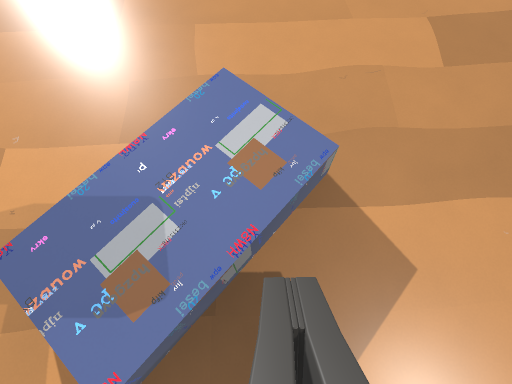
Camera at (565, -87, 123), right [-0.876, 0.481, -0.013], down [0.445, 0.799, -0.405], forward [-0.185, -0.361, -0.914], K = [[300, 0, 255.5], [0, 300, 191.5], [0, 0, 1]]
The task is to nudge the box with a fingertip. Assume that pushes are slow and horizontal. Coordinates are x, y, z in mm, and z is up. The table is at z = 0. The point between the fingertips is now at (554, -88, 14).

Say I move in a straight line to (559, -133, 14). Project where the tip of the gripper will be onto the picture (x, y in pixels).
(217, 204)

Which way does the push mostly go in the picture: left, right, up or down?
up

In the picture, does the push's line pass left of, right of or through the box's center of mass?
Right of it

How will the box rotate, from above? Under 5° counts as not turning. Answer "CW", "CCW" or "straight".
CCW

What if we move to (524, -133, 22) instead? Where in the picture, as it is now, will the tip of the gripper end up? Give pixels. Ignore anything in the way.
(295, 155)
